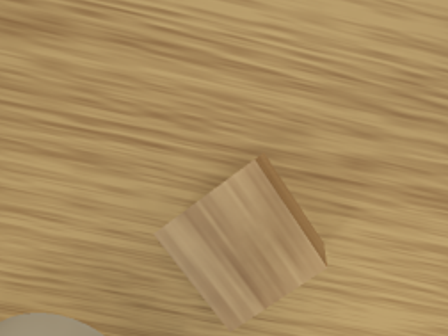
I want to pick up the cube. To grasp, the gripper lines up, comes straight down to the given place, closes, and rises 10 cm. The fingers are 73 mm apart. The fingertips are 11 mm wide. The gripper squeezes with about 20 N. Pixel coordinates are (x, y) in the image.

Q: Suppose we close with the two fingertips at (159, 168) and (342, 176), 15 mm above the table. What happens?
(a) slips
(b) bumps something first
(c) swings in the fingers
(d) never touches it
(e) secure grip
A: a
